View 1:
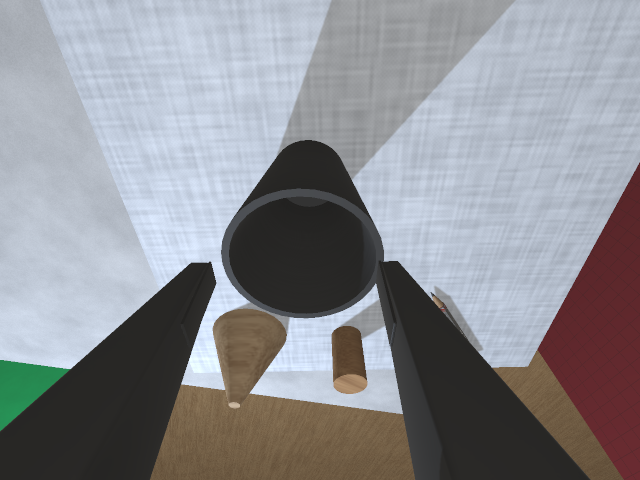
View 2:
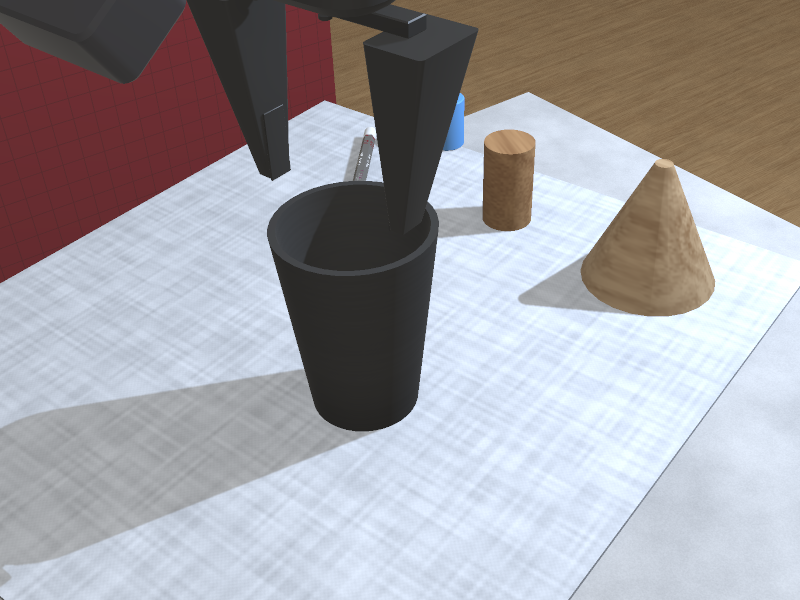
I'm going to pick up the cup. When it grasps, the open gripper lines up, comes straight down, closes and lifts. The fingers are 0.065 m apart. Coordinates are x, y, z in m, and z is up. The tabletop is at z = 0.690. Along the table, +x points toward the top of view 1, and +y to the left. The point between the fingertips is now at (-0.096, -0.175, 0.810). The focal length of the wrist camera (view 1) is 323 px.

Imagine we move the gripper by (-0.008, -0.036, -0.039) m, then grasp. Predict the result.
It's held firmly, and lifts cleanly.

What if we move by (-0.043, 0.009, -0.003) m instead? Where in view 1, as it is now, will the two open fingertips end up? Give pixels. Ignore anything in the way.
(214, 337) and (349, 336)

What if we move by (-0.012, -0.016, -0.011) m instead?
(261, 277) and (406, 276)

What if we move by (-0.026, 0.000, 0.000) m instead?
(224, 316) and (371, 315)

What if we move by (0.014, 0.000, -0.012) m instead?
(215, 227) and (375, 226)

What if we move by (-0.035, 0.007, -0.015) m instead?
(221, 308) and (351, 307)

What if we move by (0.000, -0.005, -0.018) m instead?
(236, 246) and (382, 245)

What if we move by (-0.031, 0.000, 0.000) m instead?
(226, 324) and (370, 324)
